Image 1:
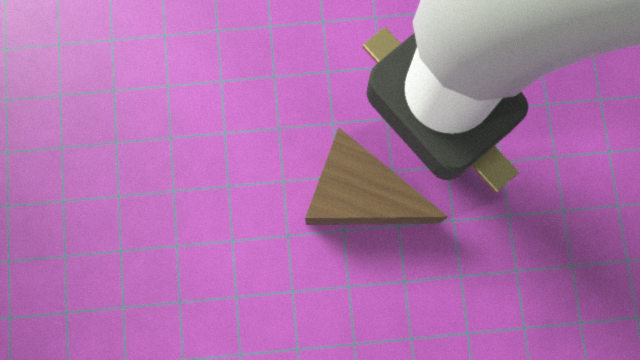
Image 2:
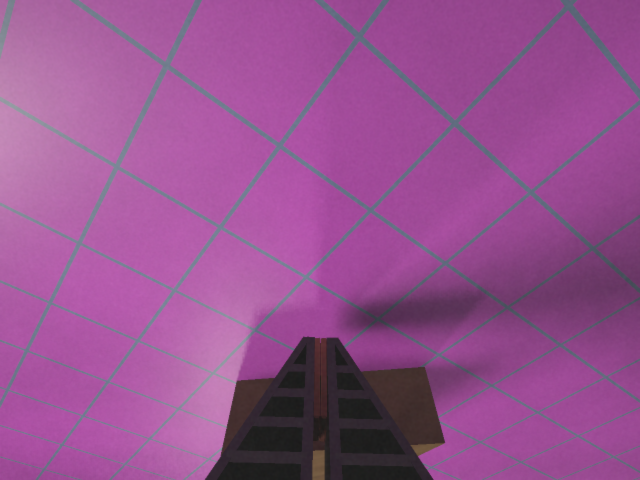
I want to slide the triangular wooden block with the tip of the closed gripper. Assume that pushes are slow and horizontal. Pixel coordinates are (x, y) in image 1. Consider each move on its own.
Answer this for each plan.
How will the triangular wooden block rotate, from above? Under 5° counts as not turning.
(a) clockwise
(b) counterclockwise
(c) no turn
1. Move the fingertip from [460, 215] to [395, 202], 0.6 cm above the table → a
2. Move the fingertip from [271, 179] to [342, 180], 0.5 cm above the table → a
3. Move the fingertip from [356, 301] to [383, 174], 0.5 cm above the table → b
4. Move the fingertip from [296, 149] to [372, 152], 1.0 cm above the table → a
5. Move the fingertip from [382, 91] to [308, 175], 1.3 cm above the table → b
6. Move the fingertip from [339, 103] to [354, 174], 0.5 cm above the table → b
